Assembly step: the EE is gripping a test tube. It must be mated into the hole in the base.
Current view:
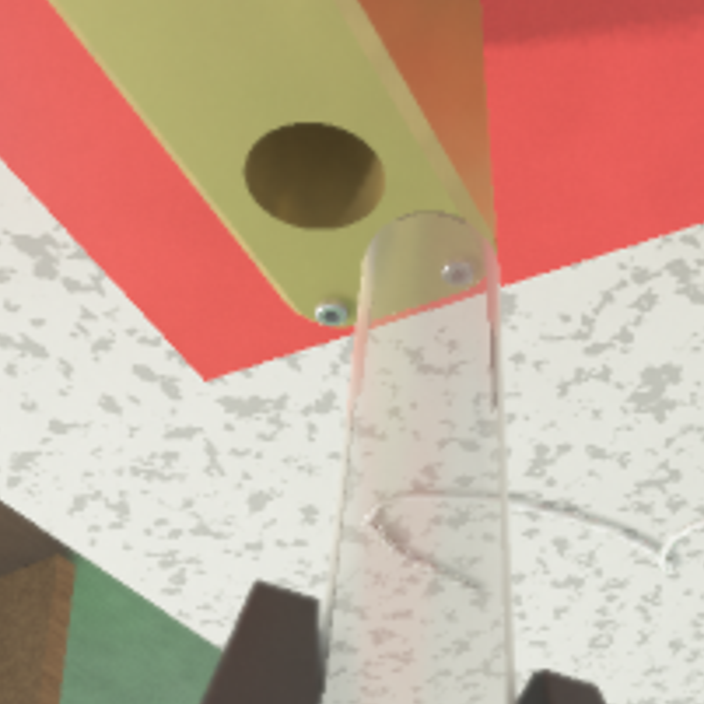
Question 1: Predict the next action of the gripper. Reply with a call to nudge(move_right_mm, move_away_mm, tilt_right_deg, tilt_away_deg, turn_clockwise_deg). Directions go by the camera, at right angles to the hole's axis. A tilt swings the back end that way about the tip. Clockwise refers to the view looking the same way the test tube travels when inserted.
nudge(-12.7, 3.2, 3, 18, 0)
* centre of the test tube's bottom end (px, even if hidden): (431, 270)
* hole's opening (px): (315, 178)
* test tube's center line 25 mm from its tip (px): (427, 391)
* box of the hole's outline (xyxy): [244, 122, 385, 230]
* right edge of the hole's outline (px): (385, 181)
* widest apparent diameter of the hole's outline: 142 px
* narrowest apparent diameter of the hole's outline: 106 px
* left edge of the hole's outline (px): (244, 175)
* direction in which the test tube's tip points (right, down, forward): [-0.08, -0.63, 0.77]
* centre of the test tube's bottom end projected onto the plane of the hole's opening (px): (427, 160)
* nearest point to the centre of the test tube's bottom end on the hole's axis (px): (312, 289)
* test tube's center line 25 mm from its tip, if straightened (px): (438, 454)
